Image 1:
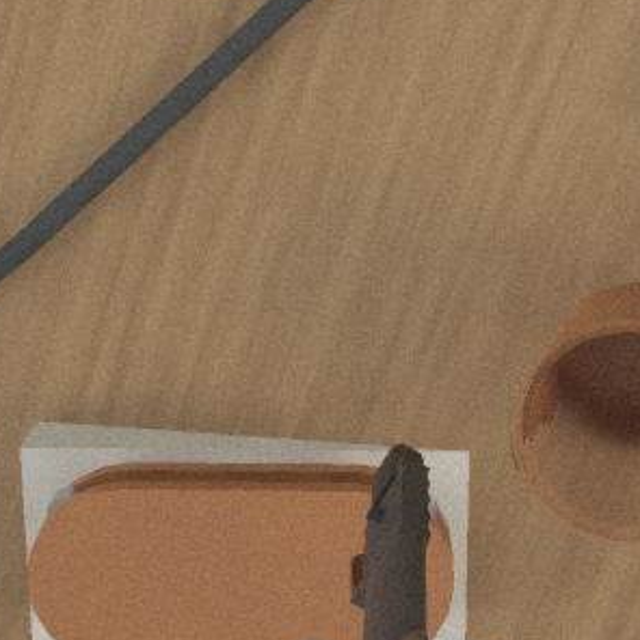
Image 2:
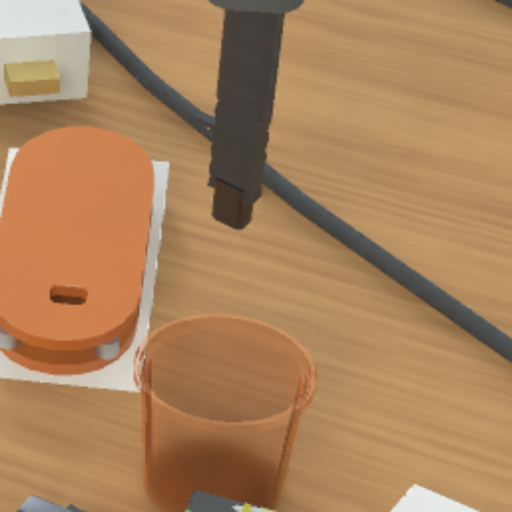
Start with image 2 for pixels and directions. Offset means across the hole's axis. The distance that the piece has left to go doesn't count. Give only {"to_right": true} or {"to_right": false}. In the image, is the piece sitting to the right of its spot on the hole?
{"to_right": true}
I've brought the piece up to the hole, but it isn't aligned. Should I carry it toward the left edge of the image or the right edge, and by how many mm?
The left edge, 31 mm
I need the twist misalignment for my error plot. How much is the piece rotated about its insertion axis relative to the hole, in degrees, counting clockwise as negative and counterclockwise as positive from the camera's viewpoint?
-29°
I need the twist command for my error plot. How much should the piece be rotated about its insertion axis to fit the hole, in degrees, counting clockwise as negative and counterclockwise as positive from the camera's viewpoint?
29°
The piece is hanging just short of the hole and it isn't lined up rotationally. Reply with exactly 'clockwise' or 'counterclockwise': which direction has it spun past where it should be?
clockwise
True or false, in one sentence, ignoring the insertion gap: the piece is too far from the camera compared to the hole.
False, it is not too far from the camera.
